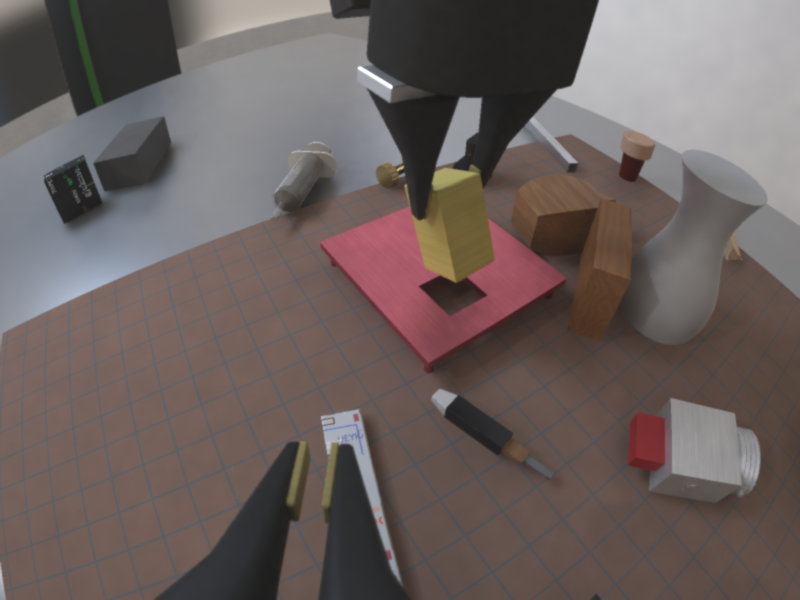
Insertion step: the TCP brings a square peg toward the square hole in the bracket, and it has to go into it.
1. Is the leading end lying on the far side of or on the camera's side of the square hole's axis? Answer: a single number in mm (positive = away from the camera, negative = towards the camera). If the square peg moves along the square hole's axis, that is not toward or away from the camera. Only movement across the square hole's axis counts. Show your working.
Leading end at (459, 265), square hole at (453, 290)
Gap along the axis ≈ 17.1 mm
Pushed straight in, it lands at (456, 289)
Its miss has a component of 1.6 px away from the camera
Scale that way ≈ 1.32 px/mm
Offset = 1.6 / 1.32 = 1.2 mm
So: 1.2

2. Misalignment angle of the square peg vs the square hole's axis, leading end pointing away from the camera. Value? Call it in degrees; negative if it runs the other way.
-12

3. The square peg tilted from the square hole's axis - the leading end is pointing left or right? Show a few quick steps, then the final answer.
Leading end at (459, 265)
30 mm back along its center line: (448, 210)
If it were straight, that would be at (466, 216)
The difference has a component of 18.6 px left
At about 2.14 px/mm, that's 18.6 / 2.14 = 8.7 mm
Its back end leans asin(8.7 / 30) = 17° that way, so its leading end points right
So: right

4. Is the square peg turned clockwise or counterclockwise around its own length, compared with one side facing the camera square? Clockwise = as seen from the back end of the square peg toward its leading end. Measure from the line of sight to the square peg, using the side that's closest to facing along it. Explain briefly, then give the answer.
Across its leading end, its midline runs from (441, 275) to (477, 255)
Square to the camera, that would run from (436, 269) to (482, 260)
So it's rolled about 35° counterclockwise
So: counterclockwise

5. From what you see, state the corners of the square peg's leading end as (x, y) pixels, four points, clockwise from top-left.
(427, 268), (462, 249), (492, 261), (456, 282)

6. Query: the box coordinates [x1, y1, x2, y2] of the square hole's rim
[418, 267, 487, 316]

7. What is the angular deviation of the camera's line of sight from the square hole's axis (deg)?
46°

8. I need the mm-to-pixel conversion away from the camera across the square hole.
1.3

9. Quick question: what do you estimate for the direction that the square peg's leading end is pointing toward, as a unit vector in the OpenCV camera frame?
[0.24, 0.82, 0.51]

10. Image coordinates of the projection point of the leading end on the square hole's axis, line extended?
(456, 266)
